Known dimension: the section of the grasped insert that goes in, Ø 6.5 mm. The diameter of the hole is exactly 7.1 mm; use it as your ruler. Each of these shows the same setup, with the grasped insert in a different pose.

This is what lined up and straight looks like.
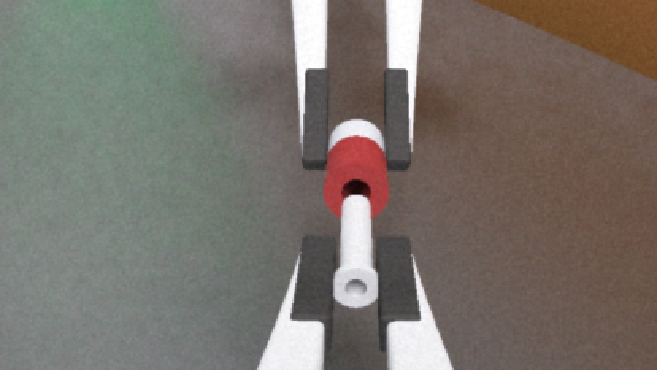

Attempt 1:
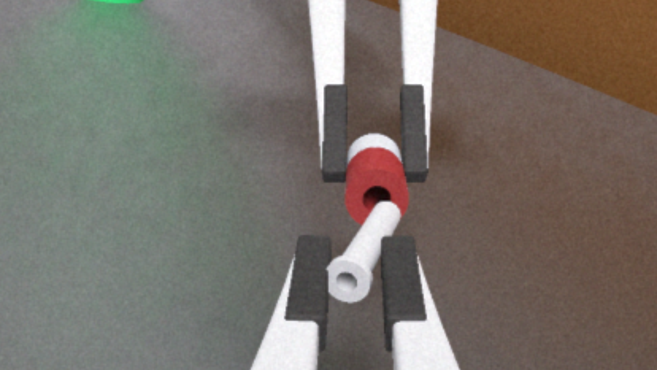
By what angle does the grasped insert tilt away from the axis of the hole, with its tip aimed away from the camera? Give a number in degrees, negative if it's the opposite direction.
2
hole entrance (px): x=377, y=199
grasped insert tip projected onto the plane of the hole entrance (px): x=384, y=196

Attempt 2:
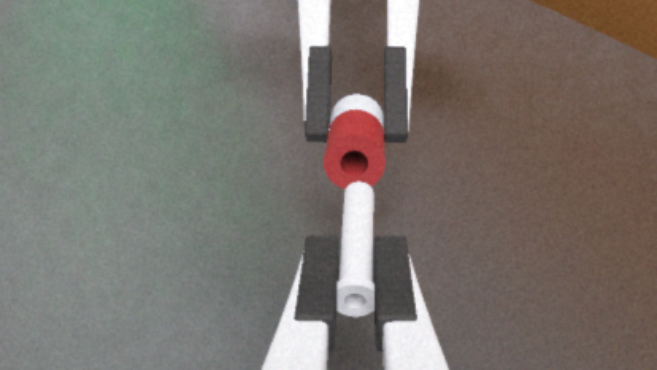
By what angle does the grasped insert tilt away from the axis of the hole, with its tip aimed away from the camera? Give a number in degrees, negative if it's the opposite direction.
-10
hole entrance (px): x=354, y=163
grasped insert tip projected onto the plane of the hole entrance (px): x=360, y=157

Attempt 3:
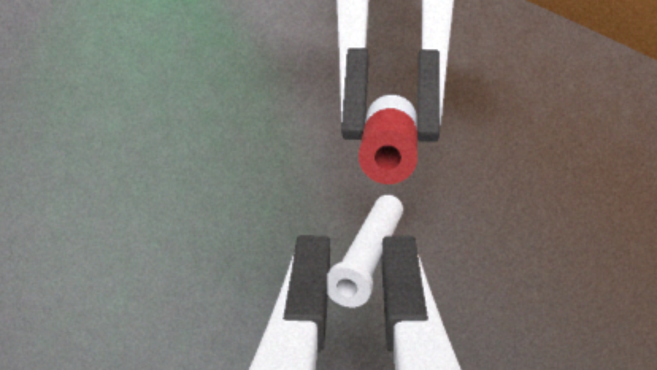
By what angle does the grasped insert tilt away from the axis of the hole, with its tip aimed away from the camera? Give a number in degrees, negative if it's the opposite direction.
-1
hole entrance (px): x=387, y=157
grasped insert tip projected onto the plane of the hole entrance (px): x=392, y=160

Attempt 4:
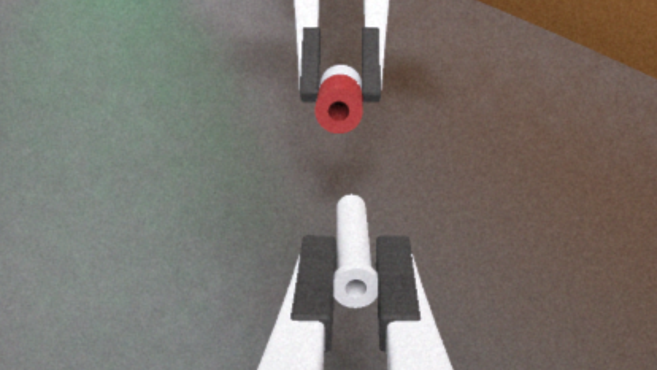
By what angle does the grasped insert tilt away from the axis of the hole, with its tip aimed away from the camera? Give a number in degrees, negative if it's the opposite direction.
0
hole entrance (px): x=338, y=111
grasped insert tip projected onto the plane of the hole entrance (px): x=353, y=111

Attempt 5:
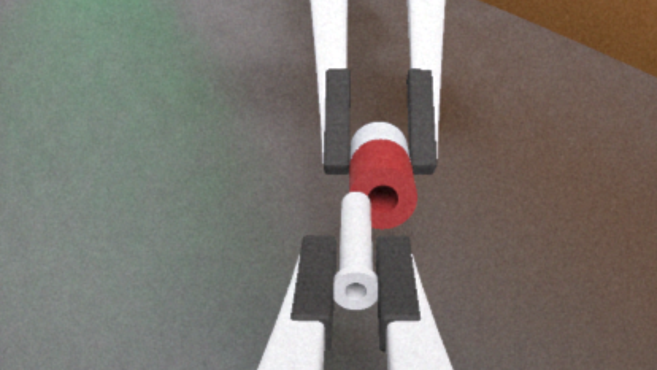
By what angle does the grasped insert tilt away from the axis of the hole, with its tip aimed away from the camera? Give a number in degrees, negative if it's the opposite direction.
-3
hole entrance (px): x=383, y=199
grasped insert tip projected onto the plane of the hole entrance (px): x=356, y=202

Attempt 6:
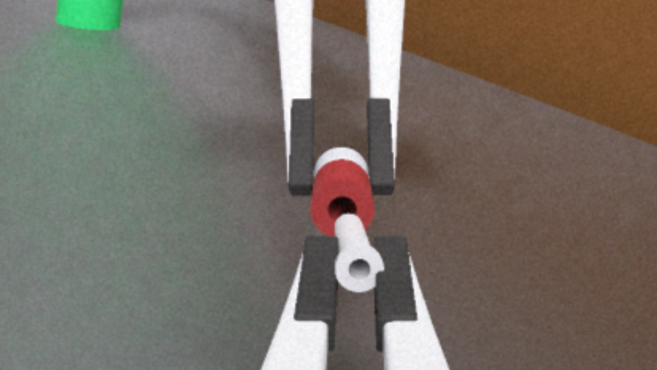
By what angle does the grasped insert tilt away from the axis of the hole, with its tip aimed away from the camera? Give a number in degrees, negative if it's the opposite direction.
8
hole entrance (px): x=342, y=209
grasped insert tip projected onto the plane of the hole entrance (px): x=347, y=211

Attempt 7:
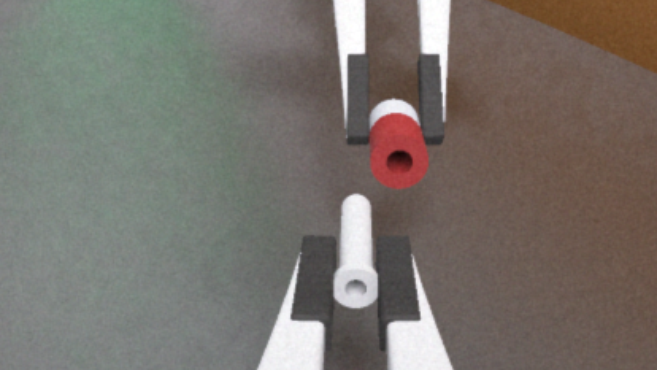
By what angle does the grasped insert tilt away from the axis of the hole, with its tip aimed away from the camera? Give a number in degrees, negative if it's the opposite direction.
0
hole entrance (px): x=399, y=162
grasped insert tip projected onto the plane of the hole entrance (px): x=356, y=160
